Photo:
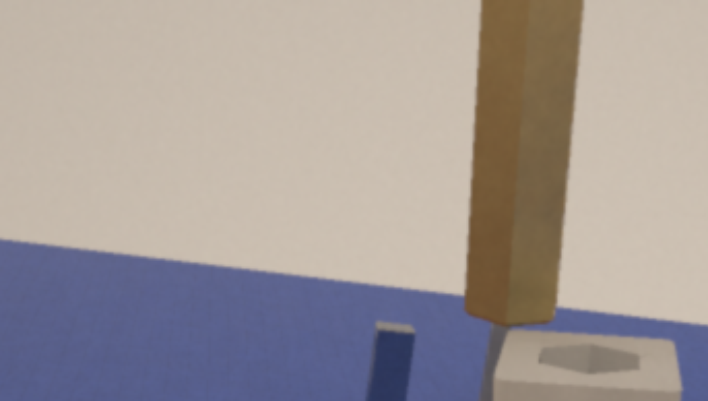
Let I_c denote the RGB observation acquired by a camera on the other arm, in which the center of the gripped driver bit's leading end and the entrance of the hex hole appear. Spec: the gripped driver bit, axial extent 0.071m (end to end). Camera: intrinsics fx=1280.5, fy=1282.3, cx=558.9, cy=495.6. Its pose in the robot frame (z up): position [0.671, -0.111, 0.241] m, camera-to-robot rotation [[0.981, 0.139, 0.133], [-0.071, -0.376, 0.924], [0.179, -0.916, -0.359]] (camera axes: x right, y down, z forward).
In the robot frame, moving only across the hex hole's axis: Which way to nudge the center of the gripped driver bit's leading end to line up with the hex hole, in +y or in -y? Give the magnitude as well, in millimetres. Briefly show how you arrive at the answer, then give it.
Move right ≈ 7.3 mm, along [0.99, -0.08, 0.12]
Move away from the camera ≈ -10.7 mm, along [0.08, 1.00, 0.00]
y: 7.3 × -0.08 + -10.7 × 1.0 = -11.3 mm
Answer: -y, 11.3 mm
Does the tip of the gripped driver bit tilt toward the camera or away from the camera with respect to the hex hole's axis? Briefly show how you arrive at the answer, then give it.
If it were straight, the gripped driver bit would be seen about 76° from end-on
It's seen about 70° from end-on
Its back end leans 76 - 70 = 6° toward the camera, so its tip points away from the camera
Answer: Away
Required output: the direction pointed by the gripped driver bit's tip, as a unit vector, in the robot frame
[0.10, 0.10, -0.99]
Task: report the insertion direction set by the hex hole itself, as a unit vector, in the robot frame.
[0.12, -0.01, -0.99]
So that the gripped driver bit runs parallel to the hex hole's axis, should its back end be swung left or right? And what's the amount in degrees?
Left, 2 degrees
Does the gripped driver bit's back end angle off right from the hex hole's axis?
Yes
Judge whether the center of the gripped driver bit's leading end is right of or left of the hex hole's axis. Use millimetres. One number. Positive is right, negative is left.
-7.3
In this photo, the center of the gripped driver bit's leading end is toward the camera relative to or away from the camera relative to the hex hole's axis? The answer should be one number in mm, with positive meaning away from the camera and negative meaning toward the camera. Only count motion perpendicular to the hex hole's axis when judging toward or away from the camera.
10.7
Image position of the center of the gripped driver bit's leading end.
(510,312)
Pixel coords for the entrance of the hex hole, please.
(589,358)
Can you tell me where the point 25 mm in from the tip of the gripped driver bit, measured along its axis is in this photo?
(531,32)
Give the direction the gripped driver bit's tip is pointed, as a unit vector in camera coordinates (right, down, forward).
[-0.09, 0.88, 0.46]
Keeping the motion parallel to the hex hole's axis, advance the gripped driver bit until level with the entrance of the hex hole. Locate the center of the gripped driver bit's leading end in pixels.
(510,323)
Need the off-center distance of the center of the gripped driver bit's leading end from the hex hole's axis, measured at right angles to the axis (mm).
12.9 mm
